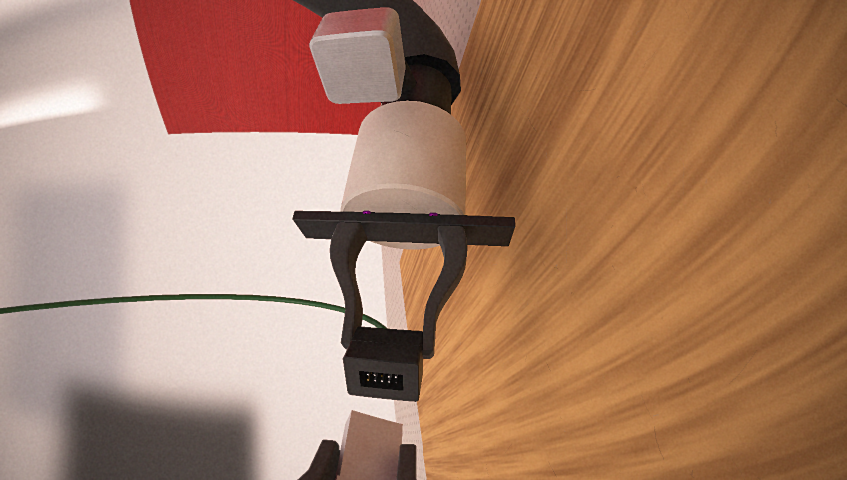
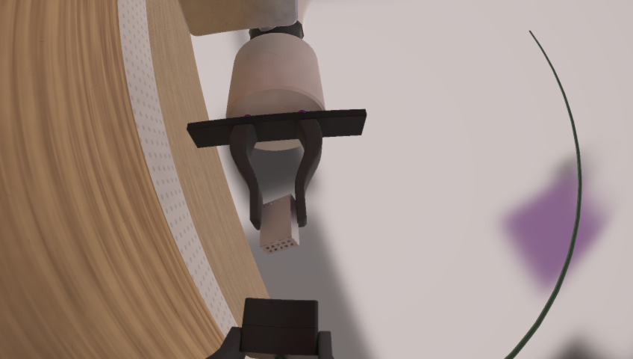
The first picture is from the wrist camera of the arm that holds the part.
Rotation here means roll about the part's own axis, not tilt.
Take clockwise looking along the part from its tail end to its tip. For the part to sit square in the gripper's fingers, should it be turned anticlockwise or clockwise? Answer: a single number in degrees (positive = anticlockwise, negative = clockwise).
22
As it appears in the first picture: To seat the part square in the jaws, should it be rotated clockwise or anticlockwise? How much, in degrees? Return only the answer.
22 degrees anticlockwise
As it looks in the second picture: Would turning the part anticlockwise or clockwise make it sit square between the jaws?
clockwise
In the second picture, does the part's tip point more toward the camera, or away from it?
toward
